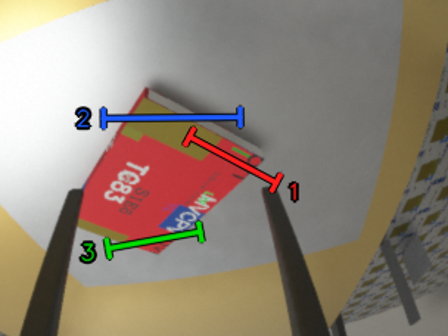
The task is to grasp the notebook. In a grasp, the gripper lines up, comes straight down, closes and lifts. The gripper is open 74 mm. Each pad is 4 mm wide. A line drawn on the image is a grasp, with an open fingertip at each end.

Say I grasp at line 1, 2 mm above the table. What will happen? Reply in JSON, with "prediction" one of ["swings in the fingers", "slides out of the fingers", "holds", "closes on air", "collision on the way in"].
{"prediction": "collision on the way in"}
